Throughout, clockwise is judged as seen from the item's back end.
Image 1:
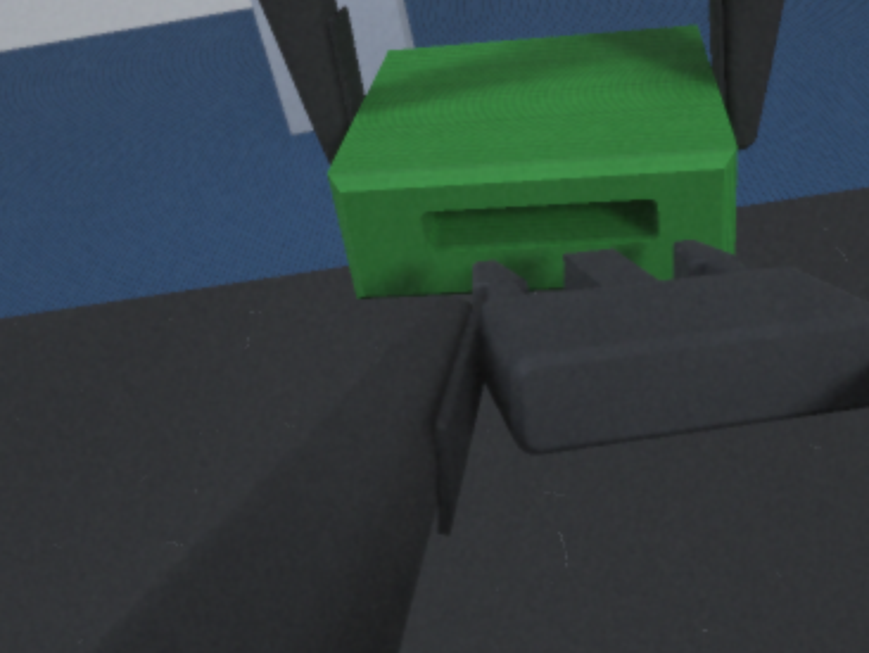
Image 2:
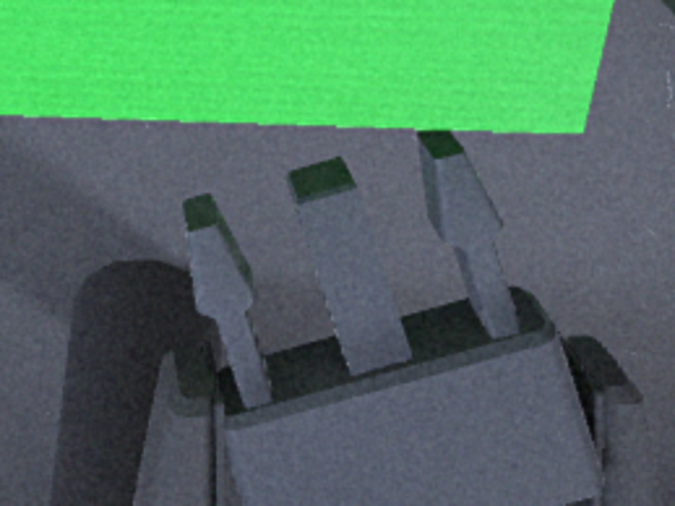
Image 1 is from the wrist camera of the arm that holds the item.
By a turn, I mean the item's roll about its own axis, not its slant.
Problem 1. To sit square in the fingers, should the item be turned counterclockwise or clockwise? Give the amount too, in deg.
clockwise, 3°
